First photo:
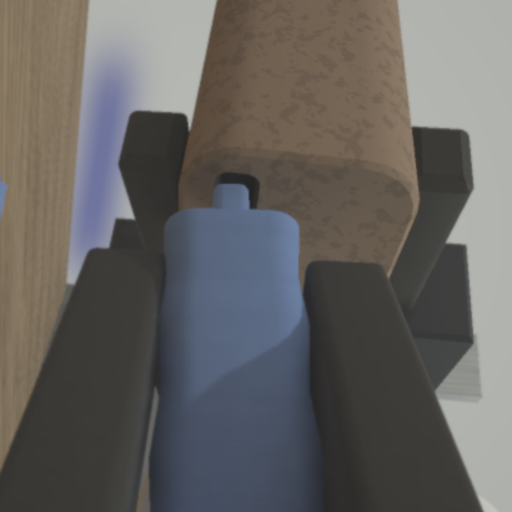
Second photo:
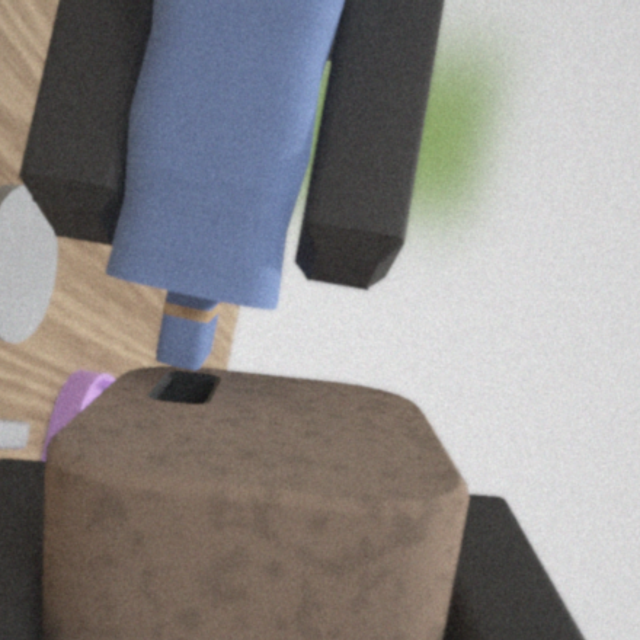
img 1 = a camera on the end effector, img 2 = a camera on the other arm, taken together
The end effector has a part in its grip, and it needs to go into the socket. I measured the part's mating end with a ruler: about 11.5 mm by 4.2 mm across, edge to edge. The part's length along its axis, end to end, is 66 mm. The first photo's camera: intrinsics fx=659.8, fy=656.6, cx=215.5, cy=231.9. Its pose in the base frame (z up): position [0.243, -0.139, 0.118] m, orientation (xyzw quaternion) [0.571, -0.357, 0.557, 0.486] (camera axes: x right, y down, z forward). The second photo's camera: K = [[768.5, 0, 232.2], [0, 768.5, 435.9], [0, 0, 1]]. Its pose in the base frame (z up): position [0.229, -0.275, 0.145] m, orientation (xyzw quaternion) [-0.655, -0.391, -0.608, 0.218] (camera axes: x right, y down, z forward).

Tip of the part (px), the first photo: x=228, y=214
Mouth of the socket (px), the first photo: x=234, y=208
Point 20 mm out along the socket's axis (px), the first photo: x=217, y=343
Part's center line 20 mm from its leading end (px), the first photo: x=231, y=355
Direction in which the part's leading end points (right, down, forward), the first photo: [0.00, -0.76, 0.65]
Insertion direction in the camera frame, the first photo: [0.11, -0.77, 0.63]
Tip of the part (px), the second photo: x=184, y=356
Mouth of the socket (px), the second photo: x=186, y=386
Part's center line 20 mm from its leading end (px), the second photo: x=226, y=137
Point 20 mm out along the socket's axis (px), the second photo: x=203, y=162
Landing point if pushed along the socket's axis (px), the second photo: x=182, y=382
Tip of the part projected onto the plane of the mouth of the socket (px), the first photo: x=230, y=199

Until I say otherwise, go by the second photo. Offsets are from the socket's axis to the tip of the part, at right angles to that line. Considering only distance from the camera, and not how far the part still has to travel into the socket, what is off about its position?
It is too far from the camera

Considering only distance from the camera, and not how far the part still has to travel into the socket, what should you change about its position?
Move it closer to the camera

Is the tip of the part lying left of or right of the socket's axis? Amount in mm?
0.4 mm left

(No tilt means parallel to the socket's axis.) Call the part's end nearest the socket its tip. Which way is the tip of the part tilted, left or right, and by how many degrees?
Left, 7 degrees

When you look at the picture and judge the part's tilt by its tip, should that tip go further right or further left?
The tip should go further right.

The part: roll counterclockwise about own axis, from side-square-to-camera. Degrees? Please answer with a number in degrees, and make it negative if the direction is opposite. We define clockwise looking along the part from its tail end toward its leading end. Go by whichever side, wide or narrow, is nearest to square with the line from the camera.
-6
